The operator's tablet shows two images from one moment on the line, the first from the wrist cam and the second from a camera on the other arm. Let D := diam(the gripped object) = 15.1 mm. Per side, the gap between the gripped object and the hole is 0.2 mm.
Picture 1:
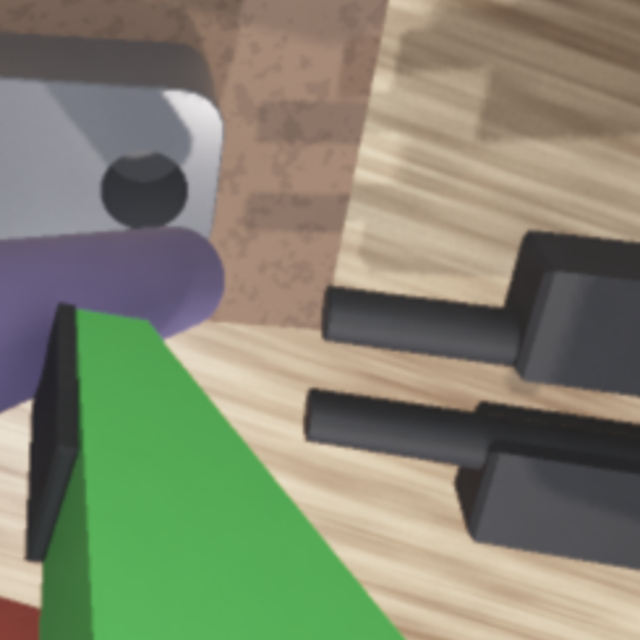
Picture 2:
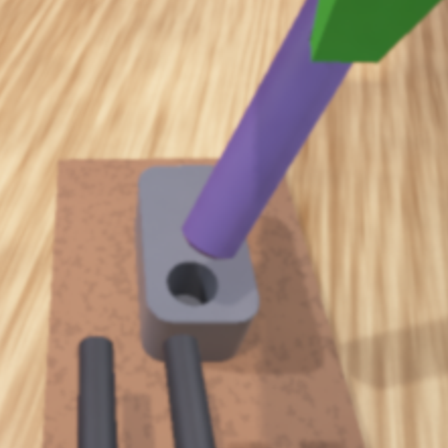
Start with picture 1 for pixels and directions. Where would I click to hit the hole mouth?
(144, 191)

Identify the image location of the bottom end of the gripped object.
(178, 276)

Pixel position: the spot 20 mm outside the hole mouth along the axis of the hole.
(144, 246)

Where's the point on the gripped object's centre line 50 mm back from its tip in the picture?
(7, 320)

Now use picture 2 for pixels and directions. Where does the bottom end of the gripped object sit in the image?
(205, 246)

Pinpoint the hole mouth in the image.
(192, 283)

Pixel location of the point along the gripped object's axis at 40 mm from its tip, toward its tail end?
(288, 102)

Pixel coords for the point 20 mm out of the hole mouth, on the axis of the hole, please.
(202, 245)

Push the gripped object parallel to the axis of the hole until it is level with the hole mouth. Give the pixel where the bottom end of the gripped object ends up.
(191, 297)

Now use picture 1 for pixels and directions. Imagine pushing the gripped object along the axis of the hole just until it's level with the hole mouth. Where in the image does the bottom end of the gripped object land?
(172, 197)

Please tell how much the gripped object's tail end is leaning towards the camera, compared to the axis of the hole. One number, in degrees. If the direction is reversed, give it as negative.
27

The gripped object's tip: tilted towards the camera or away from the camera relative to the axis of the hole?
Away

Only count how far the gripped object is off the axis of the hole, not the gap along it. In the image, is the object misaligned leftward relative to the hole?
No

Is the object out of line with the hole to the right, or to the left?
right

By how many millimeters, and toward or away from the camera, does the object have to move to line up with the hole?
1.4 mm toward the camera.

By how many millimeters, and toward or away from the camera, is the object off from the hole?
1.4 mm away from the camera.
